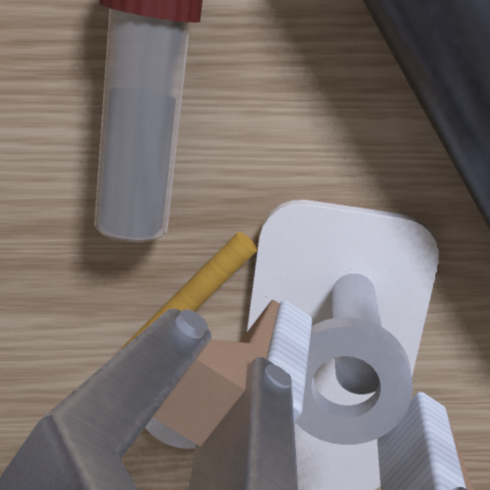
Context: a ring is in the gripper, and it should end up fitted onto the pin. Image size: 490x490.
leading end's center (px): (346, 375)
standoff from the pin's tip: 4.1 mm
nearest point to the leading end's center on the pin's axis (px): (364, 381)
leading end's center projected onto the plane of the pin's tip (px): (346, 365)
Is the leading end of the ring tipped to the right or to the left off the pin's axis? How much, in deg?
4.1 degrees right
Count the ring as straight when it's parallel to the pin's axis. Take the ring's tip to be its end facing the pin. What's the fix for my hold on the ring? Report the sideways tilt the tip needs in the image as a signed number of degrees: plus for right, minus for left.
-4.1°
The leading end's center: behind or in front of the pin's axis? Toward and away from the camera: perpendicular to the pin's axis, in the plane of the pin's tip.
in front
